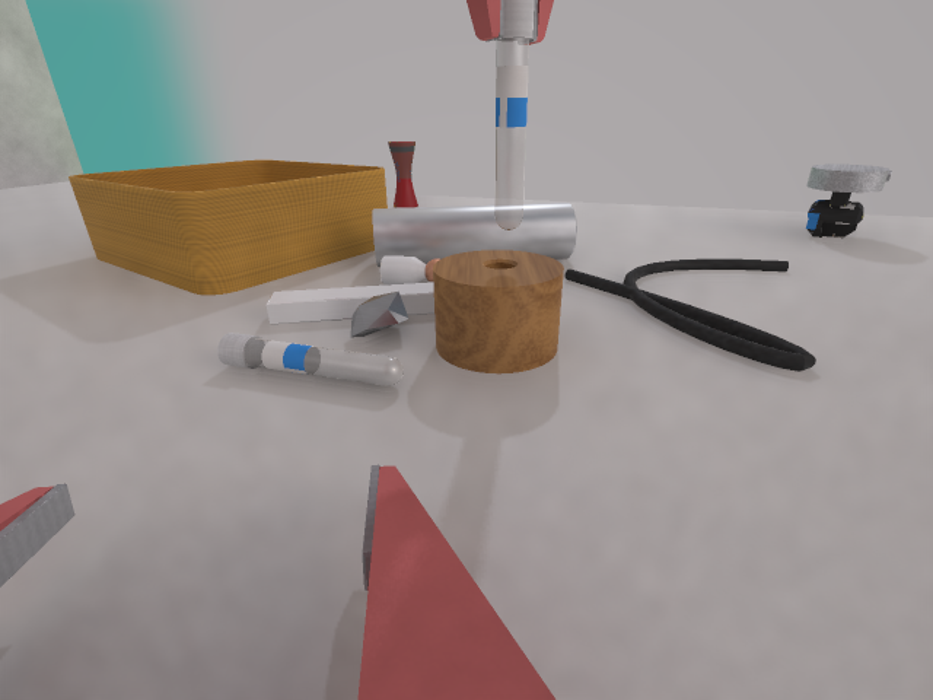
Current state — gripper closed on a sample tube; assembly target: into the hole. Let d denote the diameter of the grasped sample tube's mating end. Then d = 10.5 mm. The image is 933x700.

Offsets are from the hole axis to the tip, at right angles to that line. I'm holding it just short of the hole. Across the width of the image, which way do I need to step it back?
To the left.
